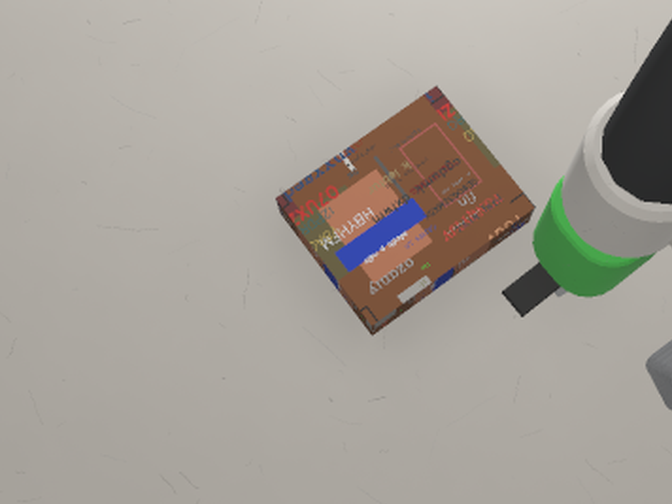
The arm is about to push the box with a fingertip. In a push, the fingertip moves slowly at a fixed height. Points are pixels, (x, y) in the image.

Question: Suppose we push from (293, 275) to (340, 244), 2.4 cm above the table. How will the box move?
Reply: It slides along with almost no turn.
